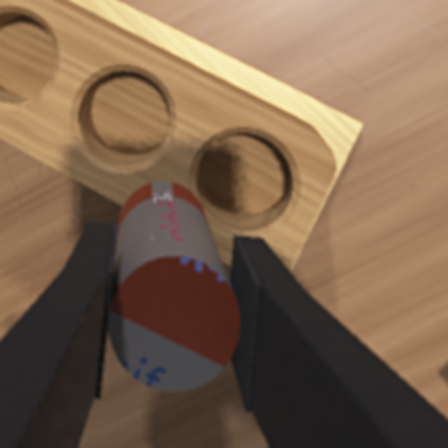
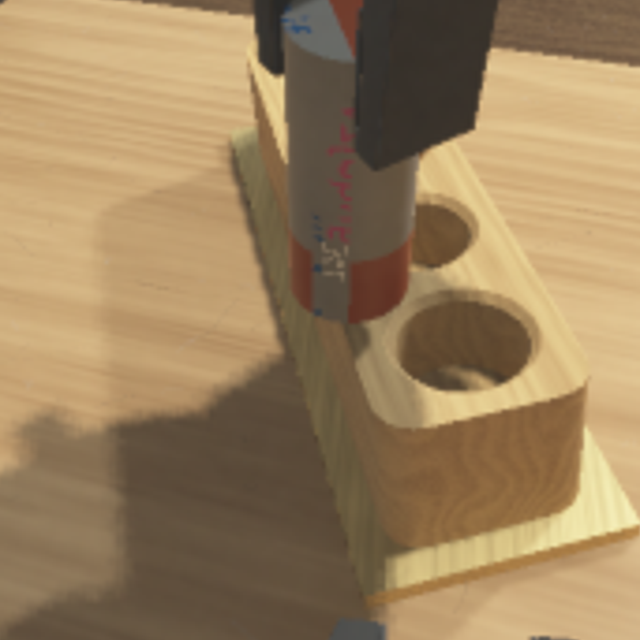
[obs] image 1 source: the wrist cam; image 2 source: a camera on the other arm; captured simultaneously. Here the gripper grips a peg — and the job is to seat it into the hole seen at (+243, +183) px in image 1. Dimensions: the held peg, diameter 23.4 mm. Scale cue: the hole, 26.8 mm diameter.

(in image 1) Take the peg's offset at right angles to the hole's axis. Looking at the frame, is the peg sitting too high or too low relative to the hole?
Too low
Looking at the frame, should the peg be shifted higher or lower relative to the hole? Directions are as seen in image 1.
Higher
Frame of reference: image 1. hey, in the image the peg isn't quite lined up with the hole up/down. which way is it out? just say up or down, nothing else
down
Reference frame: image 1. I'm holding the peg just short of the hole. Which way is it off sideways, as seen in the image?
Left.
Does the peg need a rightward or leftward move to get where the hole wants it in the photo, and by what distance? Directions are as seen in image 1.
Rightward, 21.4 mm
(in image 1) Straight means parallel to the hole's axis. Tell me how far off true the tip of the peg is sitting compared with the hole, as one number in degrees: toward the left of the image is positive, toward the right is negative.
9°
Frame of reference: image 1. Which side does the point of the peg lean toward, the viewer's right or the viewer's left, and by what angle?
The viewer's left, 9°
